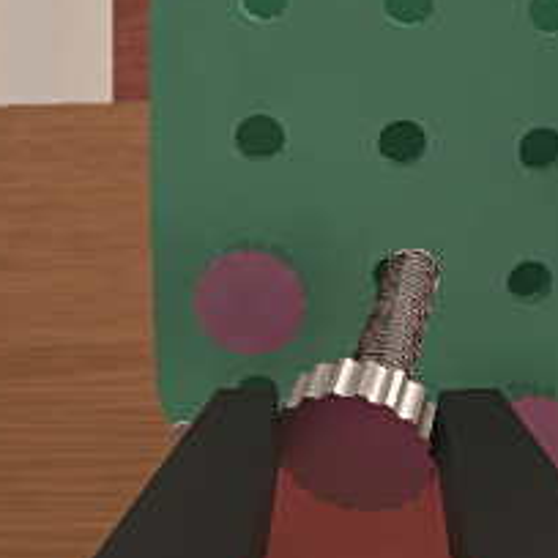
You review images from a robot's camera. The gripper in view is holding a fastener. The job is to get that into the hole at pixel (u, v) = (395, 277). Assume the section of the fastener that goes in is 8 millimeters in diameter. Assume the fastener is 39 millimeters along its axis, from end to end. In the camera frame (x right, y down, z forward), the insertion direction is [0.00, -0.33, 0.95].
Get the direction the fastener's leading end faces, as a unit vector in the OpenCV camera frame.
[0.22, -0.55, 0.81]

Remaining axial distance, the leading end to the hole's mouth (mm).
34.7 mm

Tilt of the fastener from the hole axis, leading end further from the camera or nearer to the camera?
nearer

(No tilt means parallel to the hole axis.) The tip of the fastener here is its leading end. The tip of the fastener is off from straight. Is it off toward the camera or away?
toward

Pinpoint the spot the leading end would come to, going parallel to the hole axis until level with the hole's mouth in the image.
[403, 206]

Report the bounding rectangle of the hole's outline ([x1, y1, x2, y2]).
[372, 255, 418, 299]

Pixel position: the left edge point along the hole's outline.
[372, 280]

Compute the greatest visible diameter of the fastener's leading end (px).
53 px

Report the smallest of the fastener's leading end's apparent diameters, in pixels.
43 px

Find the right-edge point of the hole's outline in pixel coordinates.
[418, 274]

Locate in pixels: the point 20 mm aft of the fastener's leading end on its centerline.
[386, 354]

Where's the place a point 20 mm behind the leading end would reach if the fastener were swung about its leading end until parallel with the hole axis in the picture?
[422, 321]

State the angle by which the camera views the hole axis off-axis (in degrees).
20°

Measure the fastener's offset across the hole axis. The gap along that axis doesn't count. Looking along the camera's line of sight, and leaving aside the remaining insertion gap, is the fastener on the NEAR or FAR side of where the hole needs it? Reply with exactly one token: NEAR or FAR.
NEAR

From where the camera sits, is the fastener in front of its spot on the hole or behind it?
in front

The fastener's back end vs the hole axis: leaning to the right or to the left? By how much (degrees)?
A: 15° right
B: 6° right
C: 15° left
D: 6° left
C

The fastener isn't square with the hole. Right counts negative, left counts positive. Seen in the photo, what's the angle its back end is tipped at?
15°

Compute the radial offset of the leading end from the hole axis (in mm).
13.6 mm
